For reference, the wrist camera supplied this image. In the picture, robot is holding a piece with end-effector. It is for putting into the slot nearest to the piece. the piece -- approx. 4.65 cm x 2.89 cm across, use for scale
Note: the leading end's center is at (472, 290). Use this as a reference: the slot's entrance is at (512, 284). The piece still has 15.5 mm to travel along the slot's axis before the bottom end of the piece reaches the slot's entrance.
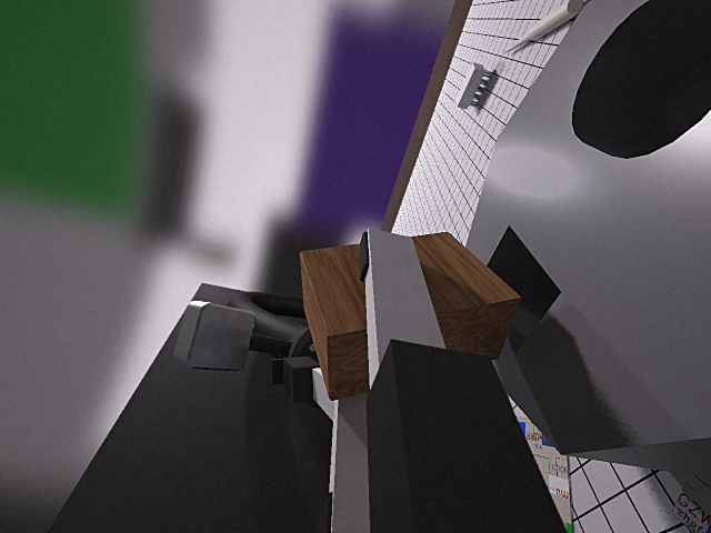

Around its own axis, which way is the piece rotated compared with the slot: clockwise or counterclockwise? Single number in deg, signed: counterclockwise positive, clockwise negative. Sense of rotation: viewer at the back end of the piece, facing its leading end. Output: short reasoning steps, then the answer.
Across its leading end, its midline runs from (465, 316) to (480, 260)
Matched to the slot, that would run from (465, 315) to (481, 261)
So it's rolled about 2° counterclockwise
=> 2
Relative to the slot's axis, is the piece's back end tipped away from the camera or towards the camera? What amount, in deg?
Towards, 9°
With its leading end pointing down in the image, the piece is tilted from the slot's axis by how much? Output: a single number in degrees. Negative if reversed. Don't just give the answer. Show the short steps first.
Leading end at (472, 290)
50 mm back along its center line: (352, 312)
If it were straight, that would be at (350, 264)
The difference has a component of 45.3 px down in the image
At about 2.69 px/mm, that's 45.3 / 2.69 = 16.8 mm
Its back end leans asin(16.8 / 50) = 20° that way, so its leading end points up in the image
=> -20
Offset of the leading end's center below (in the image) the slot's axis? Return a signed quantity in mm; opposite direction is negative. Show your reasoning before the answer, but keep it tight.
Leading end at (472, 290), slot at (512, 284)
Gap along the axis ≈ 15.5 mm
Pushed straight in, it lands at (508, 297)
Its miss has a component of 13.9 px down in the image
Scale that way ≈ 2.48 px/mm
Offset = 13.9 / 2.48 = 5.6 mm
=> 5.6
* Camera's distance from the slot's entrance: 15.2 cm
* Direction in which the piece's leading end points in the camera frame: [0.96, -0.15, 0.26]
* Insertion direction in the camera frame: [0.97, 0.21, 0.12]
